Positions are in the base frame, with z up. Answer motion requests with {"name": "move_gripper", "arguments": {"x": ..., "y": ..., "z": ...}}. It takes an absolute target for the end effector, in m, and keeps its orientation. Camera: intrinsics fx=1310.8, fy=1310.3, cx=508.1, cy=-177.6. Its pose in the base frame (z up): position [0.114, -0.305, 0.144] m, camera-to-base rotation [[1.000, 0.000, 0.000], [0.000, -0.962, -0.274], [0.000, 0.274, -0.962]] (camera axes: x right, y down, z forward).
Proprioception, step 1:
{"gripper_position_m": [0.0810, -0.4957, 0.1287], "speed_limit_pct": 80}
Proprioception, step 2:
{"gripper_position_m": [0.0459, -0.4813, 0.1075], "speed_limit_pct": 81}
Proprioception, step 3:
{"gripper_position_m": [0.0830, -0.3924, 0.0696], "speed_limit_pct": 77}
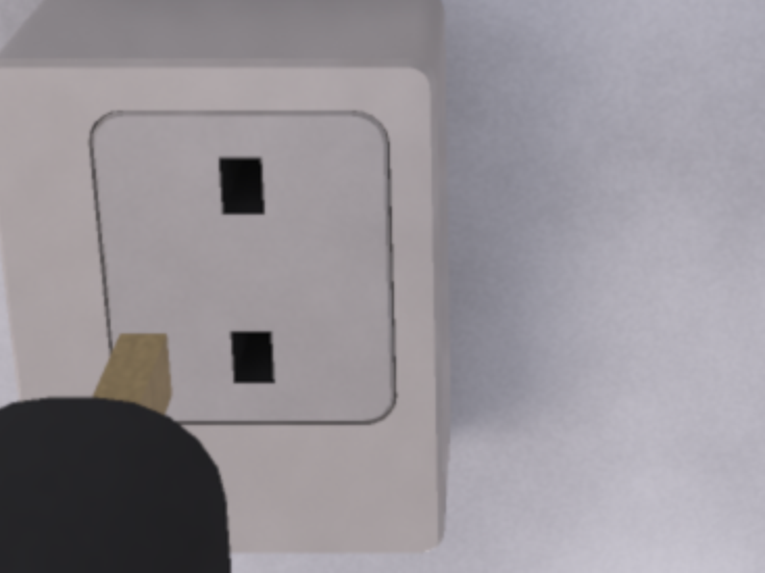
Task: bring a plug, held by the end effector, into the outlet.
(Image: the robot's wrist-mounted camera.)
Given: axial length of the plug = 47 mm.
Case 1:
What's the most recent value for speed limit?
77%

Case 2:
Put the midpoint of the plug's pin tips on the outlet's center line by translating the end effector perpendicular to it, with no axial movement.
{"name": "move_gripper", "arguments": {"x": 0.0851, "y": -0.3938, "z": 0.0696}}

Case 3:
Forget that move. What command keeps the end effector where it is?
{"name": "move_gripper", "arguments": {"x": 0.0830, "y": -0.3924, "z": 0.0696}}
